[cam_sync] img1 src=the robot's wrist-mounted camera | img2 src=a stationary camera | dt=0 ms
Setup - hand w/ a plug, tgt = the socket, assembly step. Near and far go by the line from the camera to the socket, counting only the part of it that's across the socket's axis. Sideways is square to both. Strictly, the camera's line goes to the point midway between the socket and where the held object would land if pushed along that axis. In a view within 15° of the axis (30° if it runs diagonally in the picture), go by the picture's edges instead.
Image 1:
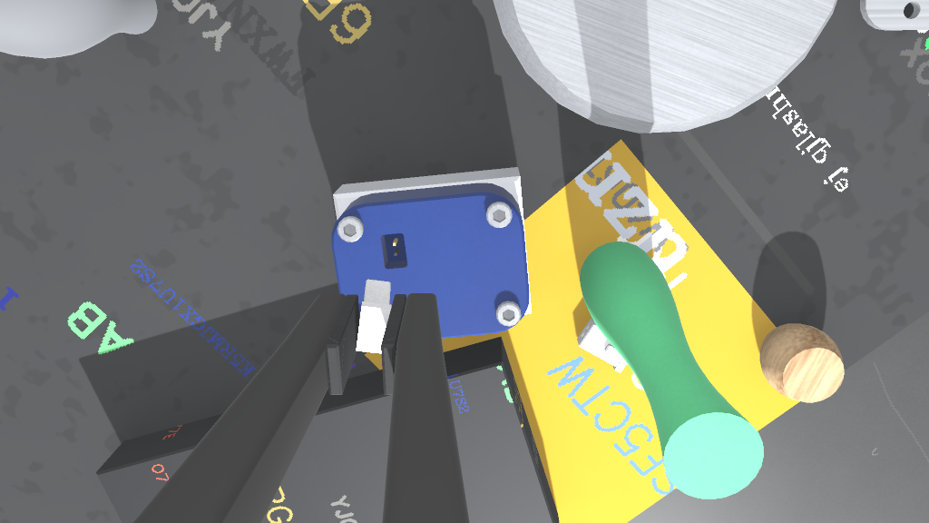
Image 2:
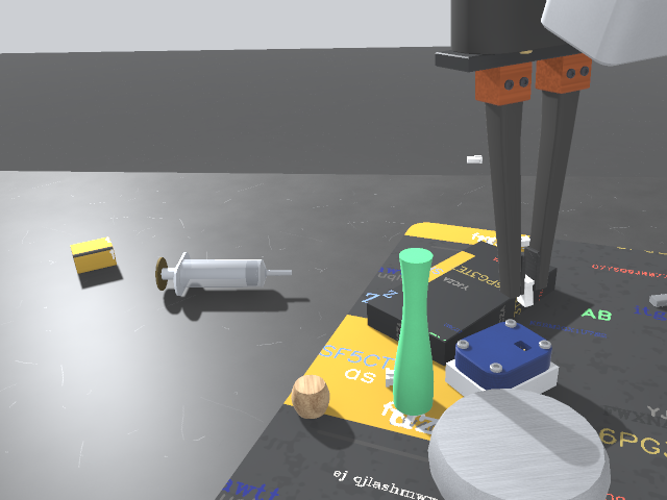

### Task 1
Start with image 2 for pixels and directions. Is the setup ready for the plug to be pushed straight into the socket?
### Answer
No. Tilt the plug's back end 7° to the right, pivoting on its tip. Twist it 15° anticlockwise, as seen from its back end. Move the plug 1 mm to the right and 2 mm toward the viewer. Then guide it straight in.
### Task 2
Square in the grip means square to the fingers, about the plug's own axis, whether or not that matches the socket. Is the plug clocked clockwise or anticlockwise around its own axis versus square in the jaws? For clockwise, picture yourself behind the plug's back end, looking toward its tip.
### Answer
Clockwise
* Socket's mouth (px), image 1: (394, 251)
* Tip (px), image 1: (376, 297)
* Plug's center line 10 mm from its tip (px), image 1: (374, 319)
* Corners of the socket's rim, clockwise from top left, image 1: (380, 235), (403, 232), (408, 267), (385, 269)
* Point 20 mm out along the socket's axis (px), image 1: (382, 278)
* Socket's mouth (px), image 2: (522, 345)
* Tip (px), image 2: (525, 303)
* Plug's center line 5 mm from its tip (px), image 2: (524, 294)
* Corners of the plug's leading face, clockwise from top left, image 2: (516, 300), (525, 298), (533, 305), (525, 307)
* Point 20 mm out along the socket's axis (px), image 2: (526, 313)
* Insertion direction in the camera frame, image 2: [0.04, 0.89, 0.45]
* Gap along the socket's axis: 25 mm
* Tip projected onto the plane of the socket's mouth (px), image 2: (521, 343)
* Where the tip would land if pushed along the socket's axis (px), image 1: (391, 260)
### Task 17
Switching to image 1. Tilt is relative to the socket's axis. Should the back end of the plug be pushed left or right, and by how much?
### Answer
Left, 7°
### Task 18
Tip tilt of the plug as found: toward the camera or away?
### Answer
As found, the tip is tilted 2° toward the camera.
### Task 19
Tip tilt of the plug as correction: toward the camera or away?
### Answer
As correction, the tip should be tilted 2° away from the camera.
